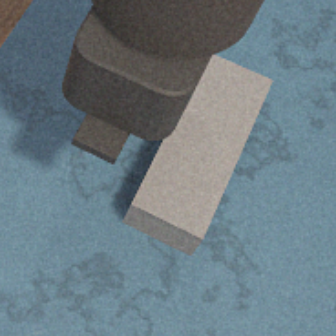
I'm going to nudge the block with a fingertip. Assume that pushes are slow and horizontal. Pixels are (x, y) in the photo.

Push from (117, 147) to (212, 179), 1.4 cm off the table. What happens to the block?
It slides, and turns counterclockwise by about 35° (seen from above).
